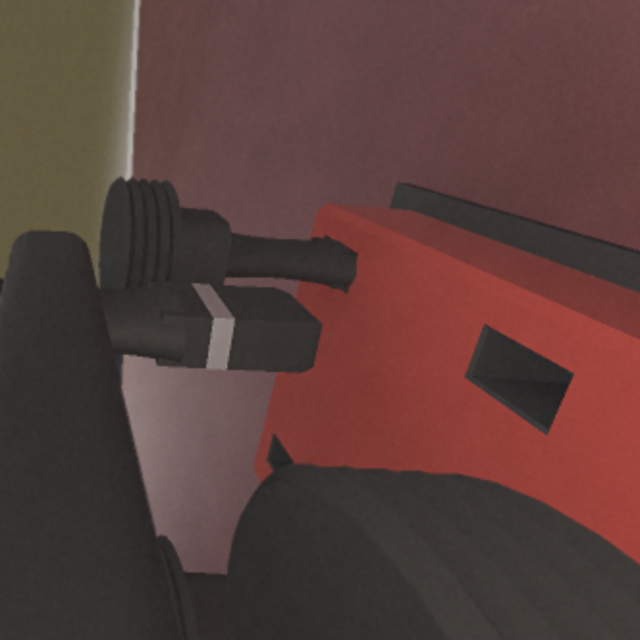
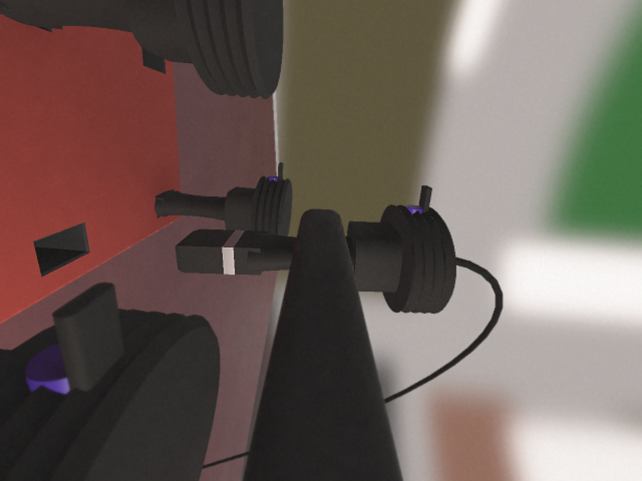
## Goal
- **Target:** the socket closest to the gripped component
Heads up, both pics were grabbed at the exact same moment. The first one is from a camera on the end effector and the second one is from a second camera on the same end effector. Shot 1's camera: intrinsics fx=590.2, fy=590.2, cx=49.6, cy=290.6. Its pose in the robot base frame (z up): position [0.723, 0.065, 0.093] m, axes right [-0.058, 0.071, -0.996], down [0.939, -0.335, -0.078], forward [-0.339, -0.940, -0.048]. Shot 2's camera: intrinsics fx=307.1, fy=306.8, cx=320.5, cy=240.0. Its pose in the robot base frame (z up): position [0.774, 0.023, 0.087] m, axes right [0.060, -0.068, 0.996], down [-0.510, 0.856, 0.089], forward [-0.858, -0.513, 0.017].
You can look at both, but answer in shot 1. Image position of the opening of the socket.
(513, 375)

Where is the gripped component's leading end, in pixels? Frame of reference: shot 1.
(301, 328)

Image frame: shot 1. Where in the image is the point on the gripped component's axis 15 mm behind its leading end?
(199, 323)

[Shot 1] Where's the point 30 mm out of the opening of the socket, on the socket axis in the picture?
(300, 359)

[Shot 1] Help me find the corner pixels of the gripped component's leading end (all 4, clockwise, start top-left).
(290, 293), (322, 324), (313, 367), (282, 332)

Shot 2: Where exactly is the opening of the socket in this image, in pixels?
(64, 247)

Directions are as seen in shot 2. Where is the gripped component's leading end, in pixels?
(185, 249)

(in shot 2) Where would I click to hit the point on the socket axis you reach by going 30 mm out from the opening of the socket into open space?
(184, 258)

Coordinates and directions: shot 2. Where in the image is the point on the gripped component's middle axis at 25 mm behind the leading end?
(275, 252)

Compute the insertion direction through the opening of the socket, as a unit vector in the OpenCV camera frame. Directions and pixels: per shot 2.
[-1.00, -0.09, -0.02]

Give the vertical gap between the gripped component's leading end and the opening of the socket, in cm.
2.7

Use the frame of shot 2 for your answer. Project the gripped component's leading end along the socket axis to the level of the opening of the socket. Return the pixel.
(89, 240)

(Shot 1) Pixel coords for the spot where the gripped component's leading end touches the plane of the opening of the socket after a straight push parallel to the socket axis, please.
(473, 341)

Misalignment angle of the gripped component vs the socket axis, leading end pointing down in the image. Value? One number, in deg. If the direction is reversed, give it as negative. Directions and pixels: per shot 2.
3

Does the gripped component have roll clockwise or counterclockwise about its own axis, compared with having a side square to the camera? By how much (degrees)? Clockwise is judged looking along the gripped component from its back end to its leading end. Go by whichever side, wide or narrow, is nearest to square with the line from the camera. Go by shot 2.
22° counterclockwise

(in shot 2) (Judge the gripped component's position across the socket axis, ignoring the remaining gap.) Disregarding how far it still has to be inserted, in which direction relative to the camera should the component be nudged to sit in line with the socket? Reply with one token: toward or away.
toward

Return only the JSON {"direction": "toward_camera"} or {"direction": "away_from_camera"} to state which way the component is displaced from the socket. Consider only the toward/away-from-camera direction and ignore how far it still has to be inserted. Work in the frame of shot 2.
{"direction": "away_from_camera"}

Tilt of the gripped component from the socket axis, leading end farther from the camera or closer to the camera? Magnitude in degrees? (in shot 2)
1° closer

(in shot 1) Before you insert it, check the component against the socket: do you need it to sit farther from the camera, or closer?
Closer

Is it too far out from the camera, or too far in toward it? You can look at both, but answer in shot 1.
Too far out from the camera, 7 mm.
